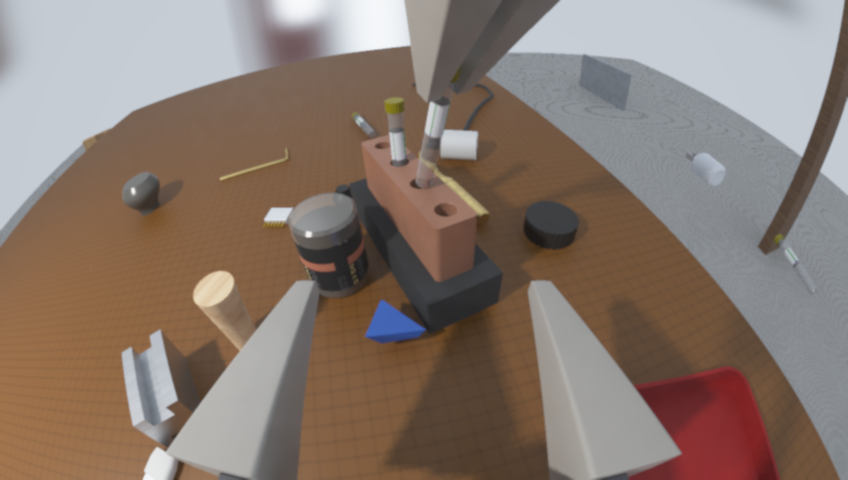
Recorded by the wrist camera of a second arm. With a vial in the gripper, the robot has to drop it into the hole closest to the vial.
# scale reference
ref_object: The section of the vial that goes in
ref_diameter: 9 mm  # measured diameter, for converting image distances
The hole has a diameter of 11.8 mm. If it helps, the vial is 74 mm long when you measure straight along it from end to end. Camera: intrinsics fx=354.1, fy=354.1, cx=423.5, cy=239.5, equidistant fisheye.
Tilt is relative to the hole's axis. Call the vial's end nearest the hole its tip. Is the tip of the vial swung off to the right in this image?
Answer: No.
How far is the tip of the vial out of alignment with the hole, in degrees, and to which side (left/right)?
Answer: 10 degrees, left
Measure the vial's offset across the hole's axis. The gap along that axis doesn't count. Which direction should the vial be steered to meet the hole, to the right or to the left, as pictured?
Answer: It should be steered to the left.
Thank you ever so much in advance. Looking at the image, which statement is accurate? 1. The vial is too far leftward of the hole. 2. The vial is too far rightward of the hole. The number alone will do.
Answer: 2
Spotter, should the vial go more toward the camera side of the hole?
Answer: No
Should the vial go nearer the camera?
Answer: No
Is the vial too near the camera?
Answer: Yes
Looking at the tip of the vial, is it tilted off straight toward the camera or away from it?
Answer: Away
